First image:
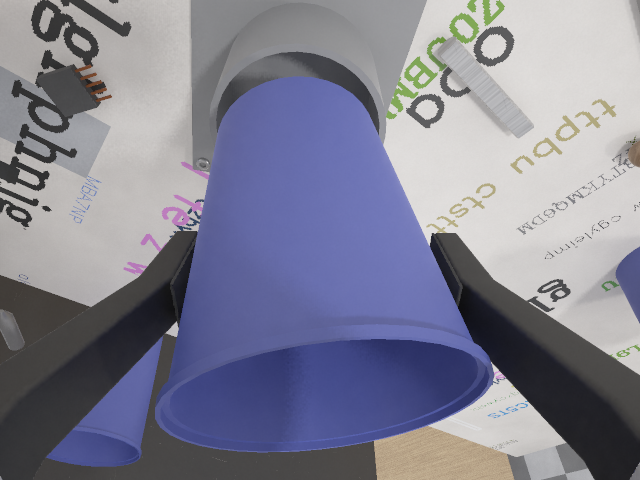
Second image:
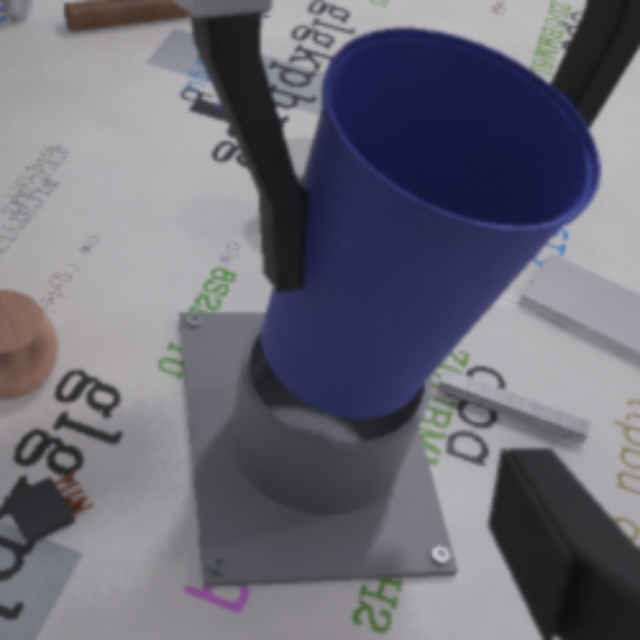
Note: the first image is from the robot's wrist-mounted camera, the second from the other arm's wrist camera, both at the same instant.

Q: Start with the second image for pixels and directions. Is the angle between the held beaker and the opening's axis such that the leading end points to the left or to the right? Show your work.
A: Leading end at (342, 348)
50 mm back along its center line: (402, 236)
If it were straight, that would be at (378, 226)
The difference has a component of 26.6 px to the right
At about 3.66 px/mm, that's 26.6 / 3.66 = 7.3 mm
Its back end leans asin(7.3 / 50) = 8° that way, so its leading end points to the left
Answer: Left
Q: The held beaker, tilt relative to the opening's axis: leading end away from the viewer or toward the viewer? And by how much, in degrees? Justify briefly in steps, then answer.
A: If it were straight, the held beaker would be seen about 44° from end-on
It's seen about 43° from end-on
Its back end leans 44 - 43 = 1° toward the viewer, so its leading end points away from the viewer
Answer: 1 degree away
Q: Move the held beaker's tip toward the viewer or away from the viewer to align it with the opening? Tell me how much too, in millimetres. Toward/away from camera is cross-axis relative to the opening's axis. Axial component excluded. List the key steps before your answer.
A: The second image: leading end at (342, 348), opening at (337, 370)
The first image: leading end at (296, 149), opening at (298, 134)
Let g be the gap along the axis, d the offset away from the second image's camera, and s the offset to the right in the second image
s ≈ -0.2 mm
In the second image it looks 7.2 mm out along the axis: 0.67 g + 0.74 d = 7.2
In the first image it looks 5.1 mm out along the axis: 0.52 g - 0.75 d + 0.4 s = 5.1
Solving: g = 10.4 mm, d = 0.3 mm
Answer: 0.3 mm toward
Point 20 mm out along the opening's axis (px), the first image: (295, 166)
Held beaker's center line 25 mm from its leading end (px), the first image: (303, 200)
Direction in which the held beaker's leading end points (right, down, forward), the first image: [-0.11, -0.78, 0.62]
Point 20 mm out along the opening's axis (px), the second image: (349, 328)
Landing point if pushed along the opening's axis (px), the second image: (336, 369)
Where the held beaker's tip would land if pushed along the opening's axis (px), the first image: (298, 133)
